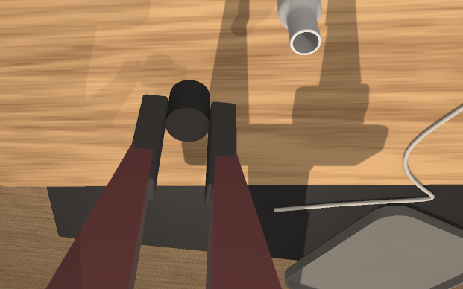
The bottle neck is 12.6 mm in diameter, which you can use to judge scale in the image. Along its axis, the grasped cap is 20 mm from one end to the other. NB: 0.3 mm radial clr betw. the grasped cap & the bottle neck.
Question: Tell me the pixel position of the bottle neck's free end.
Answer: (305, 42)
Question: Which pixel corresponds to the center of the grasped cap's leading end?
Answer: (189, 96)
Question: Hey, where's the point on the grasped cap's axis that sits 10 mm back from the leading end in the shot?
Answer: (188, 110)
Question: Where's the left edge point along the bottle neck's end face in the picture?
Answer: (290, 43)
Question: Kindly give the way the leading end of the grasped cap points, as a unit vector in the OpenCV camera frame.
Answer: [-0.01, -0.62, 0.79]
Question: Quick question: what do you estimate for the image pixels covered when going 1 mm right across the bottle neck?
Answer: 2.5
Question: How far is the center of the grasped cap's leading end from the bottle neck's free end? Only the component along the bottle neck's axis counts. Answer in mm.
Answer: 7.1 mm
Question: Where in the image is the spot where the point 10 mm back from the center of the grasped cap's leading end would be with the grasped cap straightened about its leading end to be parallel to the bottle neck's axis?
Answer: (187, 112)
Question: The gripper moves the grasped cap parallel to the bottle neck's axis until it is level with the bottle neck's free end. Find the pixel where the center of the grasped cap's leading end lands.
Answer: (191, 85)
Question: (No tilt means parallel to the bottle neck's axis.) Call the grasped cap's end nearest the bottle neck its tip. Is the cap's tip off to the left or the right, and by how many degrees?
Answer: The left, 3°
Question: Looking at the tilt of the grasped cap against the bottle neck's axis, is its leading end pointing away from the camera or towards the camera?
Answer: away
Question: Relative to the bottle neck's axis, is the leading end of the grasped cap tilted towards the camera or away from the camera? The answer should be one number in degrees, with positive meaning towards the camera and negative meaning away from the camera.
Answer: -5
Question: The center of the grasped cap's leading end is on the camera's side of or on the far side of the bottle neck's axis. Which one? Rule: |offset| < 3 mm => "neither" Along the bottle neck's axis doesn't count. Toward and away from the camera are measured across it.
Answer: far side
